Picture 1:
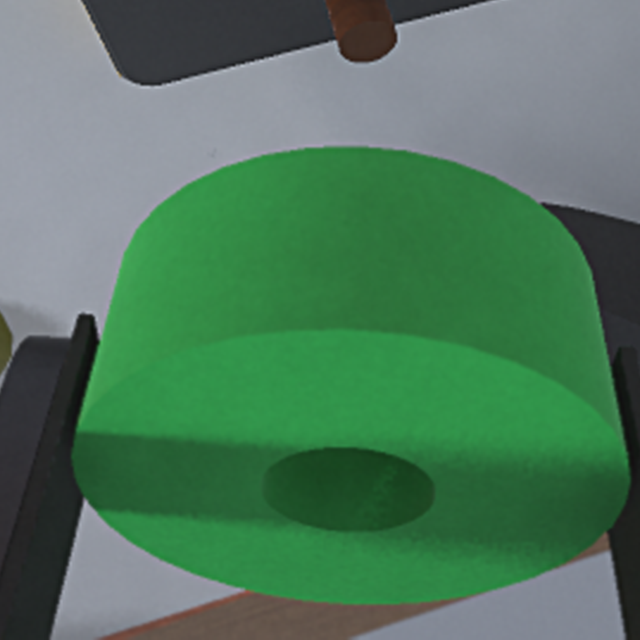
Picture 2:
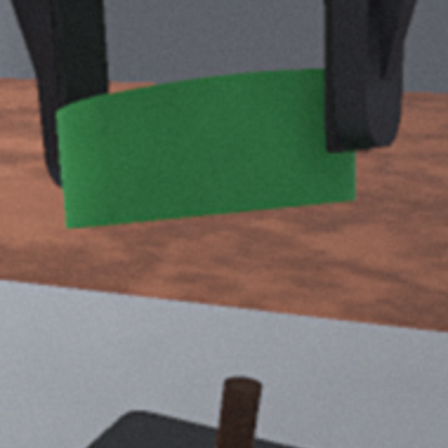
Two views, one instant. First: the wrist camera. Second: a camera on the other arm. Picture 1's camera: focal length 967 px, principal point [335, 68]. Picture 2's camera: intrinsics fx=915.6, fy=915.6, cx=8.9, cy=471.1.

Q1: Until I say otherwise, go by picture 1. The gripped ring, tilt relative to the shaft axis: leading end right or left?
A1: right
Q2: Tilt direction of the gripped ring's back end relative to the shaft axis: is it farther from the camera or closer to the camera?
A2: closer
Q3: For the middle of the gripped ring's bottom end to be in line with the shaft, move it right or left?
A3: right
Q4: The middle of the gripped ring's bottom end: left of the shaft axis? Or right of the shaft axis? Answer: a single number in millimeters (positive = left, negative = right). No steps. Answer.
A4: 7.9
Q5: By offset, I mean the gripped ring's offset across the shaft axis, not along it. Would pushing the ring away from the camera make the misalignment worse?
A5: Yes
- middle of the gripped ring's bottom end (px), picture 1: [354, 310]
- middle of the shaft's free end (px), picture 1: [368, 42]
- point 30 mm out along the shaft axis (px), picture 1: [448, 301]
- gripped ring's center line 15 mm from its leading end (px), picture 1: [348, 476]
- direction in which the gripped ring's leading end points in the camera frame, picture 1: [0.04, -0.64, 0.76]
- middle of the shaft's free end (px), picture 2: [243, 383]
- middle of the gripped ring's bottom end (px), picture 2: [205, 215]
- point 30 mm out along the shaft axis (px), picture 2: [269, 193]
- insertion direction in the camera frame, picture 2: [0.00, 0.87, 0.49]
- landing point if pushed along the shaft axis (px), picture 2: [187, 382]
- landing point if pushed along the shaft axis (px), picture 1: [301, 85]
